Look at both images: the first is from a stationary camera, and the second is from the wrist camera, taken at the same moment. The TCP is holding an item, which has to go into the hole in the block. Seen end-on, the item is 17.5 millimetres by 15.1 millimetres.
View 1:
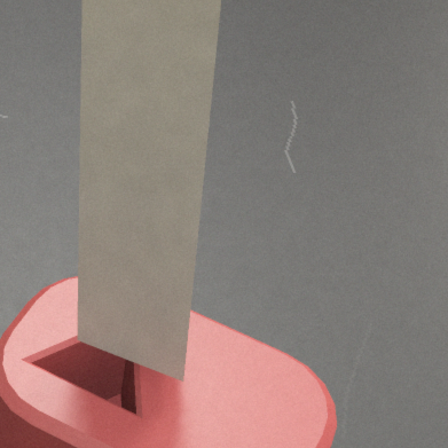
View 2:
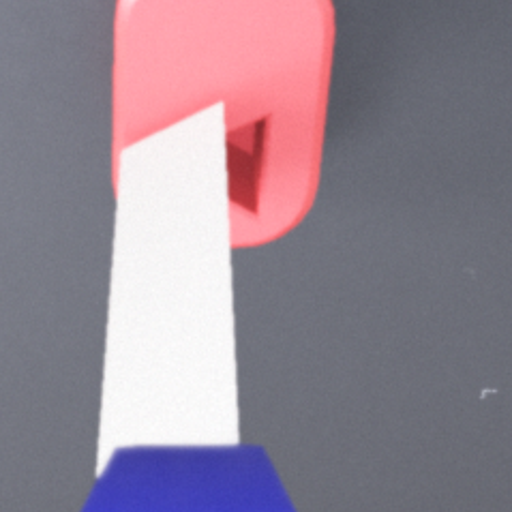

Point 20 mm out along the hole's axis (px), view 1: (110, 273)
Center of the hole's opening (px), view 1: (99, 361)
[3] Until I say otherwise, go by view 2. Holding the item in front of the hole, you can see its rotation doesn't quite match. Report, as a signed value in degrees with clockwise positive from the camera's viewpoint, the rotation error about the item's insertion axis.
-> -2 degrees
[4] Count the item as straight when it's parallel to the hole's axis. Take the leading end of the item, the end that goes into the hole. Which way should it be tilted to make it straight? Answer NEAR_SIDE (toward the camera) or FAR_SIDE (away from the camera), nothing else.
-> FAR_SIDE
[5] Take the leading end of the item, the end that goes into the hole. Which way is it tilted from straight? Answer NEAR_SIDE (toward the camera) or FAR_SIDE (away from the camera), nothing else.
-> NEAR_SIDE
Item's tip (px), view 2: (188, 150)
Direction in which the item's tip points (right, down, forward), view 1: [0.00, 0.71, 0.70]
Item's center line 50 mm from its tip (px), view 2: (188, 385)
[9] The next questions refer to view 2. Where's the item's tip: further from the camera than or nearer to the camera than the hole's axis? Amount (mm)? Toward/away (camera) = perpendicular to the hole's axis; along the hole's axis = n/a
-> Nearer, 4.4 mm
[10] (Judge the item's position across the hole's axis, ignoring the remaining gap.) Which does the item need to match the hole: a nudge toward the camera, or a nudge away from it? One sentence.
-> It needs a nudge away from the camera.
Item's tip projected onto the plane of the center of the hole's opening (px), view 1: (142, 344)
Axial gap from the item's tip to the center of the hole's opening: 1.6 mm
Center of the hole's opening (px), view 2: (228, 169)
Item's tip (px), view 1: (143, 337)
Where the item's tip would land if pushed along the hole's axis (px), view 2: (188, 145)
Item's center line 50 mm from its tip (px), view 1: (160, 79)
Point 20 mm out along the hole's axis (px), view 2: (232, 242)
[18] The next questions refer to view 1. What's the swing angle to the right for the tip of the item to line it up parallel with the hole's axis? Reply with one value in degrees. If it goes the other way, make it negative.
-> -3
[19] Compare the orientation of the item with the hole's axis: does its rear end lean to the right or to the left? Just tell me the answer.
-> Left
